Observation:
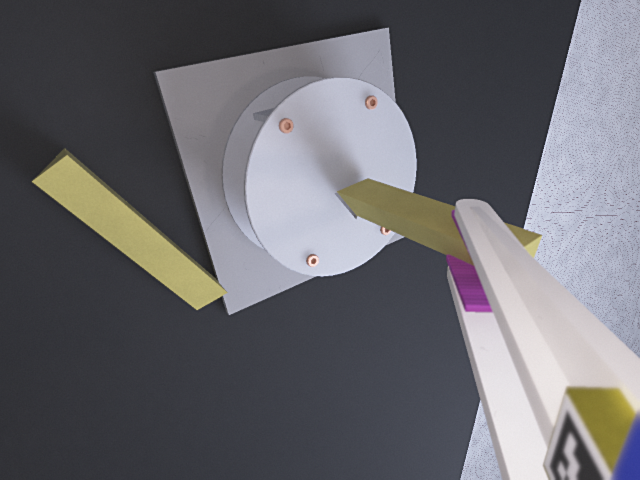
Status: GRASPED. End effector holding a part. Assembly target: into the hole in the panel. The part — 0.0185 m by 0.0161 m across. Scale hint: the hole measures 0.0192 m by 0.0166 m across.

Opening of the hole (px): (353, 198)
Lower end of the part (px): (354, 195)
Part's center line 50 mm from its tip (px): (435, 226)
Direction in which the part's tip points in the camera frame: [-0.58, -0.30, 0.76]
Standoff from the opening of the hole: 2.2 mm
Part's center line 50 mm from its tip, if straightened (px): (429, 224)
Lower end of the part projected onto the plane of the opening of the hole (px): (351, 194)

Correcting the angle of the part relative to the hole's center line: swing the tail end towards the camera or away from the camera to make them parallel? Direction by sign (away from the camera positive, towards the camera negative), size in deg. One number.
-5

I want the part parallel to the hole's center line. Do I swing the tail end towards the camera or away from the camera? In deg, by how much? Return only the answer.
Towards, 5 degrees

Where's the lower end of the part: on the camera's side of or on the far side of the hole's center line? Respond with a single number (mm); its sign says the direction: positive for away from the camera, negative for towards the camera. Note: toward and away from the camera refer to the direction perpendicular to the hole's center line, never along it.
-1.8

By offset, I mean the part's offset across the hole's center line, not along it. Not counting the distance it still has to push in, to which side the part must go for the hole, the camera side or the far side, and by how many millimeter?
To the far side, 1.8 mm.
